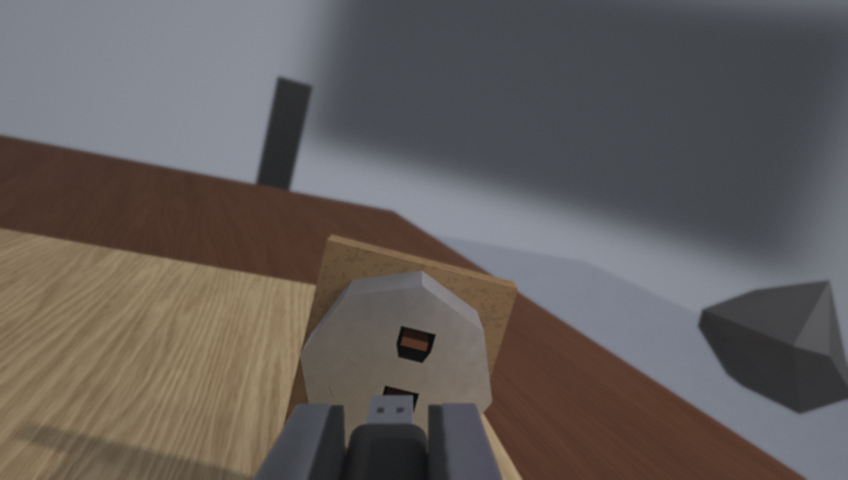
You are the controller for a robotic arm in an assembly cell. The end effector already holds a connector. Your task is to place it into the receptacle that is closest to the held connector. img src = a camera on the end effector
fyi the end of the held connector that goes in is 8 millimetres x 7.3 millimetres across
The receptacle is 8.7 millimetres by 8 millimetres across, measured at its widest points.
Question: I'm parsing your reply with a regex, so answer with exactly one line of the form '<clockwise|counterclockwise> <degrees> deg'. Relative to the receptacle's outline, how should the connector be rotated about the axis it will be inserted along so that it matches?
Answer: clockwise 15 deg
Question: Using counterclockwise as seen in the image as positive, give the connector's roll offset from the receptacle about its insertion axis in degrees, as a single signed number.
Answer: 15
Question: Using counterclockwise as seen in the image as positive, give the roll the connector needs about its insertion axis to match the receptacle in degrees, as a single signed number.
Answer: -15
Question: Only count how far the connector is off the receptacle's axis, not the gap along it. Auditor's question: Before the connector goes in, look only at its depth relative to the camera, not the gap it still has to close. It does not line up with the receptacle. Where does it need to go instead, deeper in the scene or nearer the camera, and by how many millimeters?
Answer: Nearer the camera, 3 mm
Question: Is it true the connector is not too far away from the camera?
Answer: No
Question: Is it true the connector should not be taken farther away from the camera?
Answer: Yes
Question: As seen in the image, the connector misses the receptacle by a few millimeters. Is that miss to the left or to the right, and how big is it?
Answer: To the left, 4 mm
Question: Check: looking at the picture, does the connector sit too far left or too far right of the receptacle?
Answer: Too far left
